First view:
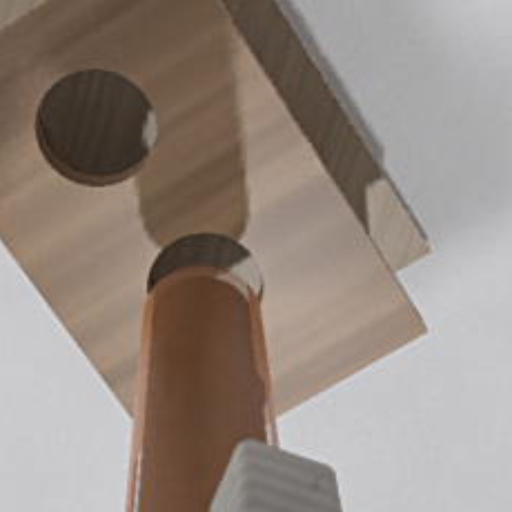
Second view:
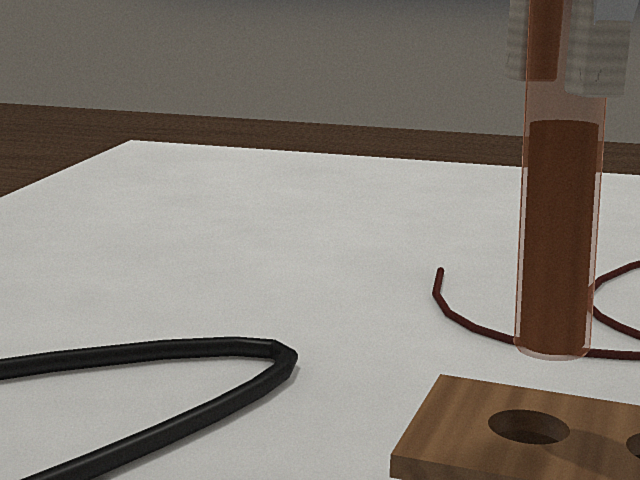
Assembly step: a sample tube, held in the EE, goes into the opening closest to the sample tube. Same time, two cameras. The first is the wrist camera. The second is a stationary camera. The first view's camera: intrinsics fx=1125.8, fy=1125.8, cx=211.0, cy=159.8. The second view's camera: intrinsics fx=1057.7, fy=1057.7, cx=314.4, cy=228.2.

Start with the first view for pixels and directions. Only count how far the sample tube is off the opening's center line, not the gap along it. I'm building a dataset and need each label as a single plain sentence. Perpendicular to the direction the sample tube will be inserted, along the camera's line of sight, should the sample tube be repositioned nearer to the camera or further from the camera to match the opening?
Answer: It should be repositioned further from the camera.

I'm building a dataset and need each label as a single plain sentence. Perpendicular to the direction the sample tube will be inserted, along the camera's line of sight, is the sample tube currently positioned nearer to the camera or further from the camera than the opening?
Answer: It is positioned nearer to the camera.

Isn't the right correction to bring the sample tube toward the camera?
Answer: No

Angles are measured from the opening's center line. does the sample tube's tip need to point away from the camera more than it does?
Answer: yes
